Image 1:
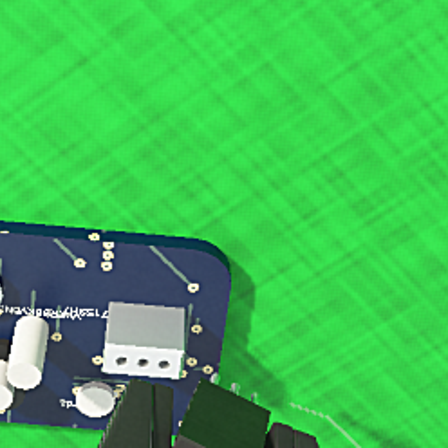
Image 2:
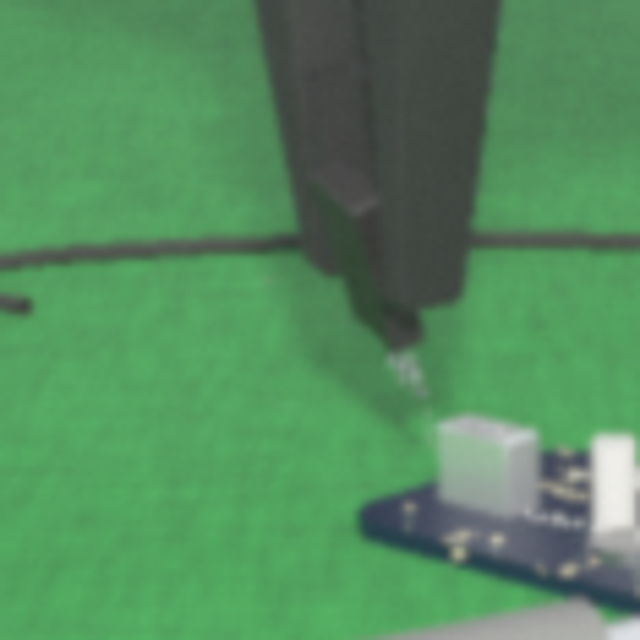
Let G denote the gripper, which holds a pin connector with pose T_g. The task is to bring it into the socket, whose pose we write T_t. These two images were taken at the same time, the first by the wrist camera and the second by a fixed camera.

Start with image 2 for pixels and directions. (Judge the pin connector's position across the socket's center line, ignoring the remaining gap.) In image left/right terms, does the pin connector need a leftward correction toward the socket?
No
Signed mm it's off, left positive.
8 mm
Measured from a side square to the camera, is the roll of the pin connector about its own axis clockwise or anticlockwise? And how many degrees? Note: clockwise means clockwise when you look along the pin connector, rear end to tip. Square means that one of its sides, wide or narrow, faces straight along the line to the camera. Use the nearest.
Hard to tell from this view: somewhere between 6° clockwise and 35° anticlockwise. A closer look or another angle would help.
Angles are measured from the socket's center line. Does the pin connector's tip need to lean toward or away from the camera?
It needs to lean toward the camera.
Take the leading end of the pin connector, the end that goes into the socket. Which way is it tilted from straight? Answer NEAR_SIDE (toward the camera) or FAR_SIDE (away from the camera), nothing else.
FAR_SIDE
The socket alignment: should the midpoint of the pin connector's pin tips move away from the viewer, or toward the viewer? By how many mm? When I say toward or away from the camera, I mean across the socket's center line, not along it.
toward, 8 mm
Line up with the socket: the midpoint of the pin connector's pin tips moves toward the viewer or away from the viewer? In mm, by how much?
toward, 8 mm
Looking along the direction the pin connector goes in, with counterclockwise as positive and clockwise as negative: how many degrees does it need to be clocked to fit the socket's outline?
17°
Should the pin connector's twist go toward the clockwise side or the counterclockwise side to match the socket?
counterclockwise
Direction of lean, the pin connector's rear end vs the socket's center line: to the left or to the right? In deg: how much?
left, 11°
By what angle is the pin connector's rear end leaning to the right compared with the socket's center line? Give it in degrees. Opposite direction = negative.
-11
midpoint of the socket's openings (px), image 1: [143, 363]
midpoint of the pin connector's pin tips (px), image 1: [235, 387]
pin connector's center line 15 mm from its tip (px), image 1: [221, 434]
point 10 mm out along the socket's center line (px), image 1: [139, 427]
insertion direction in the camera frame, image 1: [0.00, -0.44, 0.90]
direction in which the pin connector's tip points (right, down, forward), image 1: [0.11, -0.01, 0.99]
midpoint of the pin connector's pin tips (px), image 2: [405, 381]
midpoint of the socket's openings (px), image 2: [487, 427]
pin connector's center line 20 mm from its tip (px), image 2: [358, 222]
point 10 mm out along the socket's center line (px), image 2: [483, 327]
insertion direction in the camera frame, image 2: [0.00, 0.96, 0.29]
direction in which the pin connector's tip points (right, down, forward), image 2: [0.13, 0.74, 0.66]
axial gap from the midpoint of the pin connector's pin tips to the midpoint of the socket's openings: 3 mm
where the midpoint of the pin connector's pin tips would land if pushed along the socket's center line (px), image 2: [406, 408]
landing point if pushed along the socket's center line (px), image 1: [235, 370]
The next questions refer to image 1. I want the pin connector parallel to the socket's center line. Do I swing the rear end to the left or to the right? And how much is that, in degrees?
right, 7°
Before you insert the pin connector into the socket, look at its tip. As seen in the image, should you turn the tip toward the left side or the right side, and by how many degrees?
The left side, 7 degrees
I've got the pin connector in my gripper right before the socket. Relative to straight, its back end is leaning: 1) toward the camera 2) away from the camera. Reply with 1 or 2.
1
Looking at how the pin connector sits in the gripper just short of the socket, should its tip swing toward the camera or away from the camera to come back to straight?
Its tip should swing 25° toward the camera.
